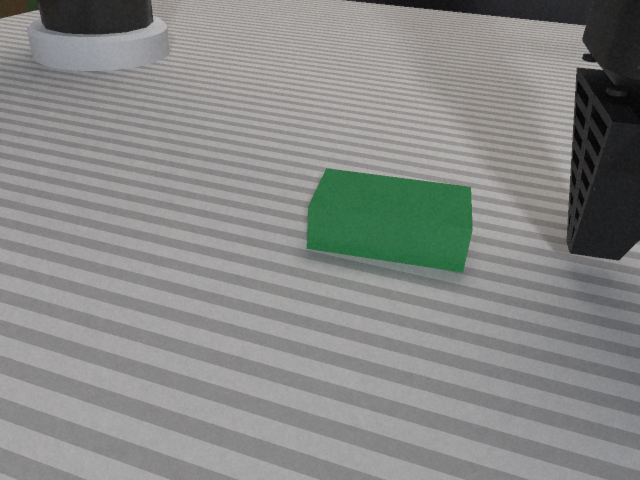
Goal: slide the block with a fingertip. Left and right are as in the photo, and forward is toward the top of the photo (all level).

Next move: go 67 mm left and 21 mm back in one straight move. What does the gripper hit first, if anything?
The block
